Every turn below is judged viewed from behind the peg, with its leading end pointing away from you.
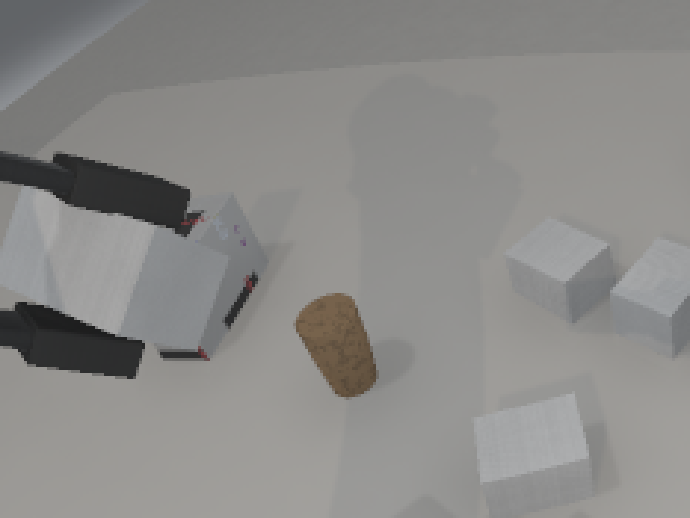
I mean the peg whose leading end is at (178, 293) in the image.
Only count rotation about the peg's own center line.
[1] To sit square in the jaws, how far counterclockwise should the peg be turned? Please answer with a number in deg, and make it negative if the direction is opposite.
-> -9.4
